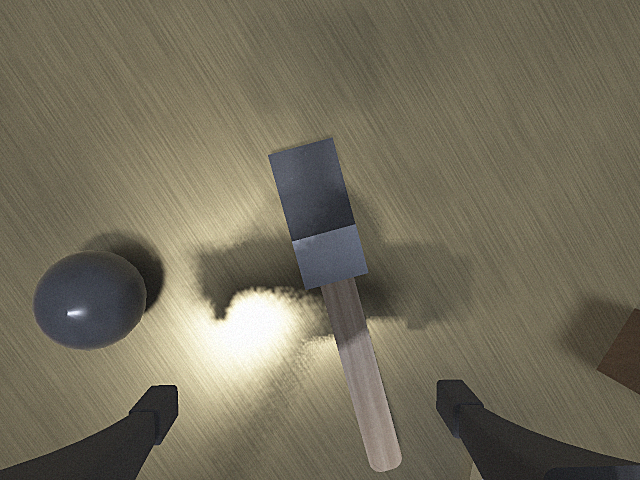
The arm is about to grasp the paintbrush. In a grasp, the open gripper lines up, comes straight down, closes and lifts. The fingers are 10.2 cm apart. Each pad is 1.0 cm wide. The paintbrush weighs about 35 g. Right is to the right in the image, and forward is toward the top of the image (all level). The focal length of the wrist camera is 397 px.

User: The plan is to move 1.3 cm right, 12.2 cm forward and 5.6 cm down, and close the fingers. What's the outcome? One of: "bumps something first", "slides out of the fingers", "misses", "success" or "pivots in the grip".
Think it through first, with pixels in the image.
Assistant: Open fingertips: [232, 114] and [431, 114]
Their height above the table: 0.6 cm
Way in: clear.
Between the pads: nothing. They close 0.7 cm to the side of it.
Answer: misses
